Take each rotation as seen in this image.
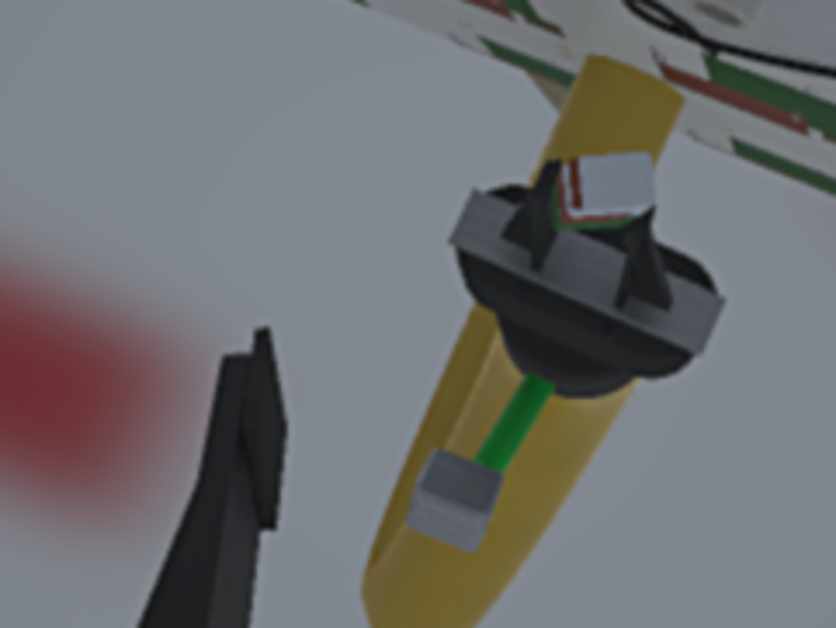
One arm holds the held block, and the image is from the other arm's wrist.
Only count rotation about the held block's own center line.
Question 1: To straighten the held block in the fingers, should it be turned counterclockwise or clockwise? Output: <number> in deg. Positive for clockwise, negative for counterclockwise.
+29.5
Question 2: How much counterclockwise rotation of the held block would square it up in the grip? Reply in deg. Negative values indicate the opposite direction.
-29.5
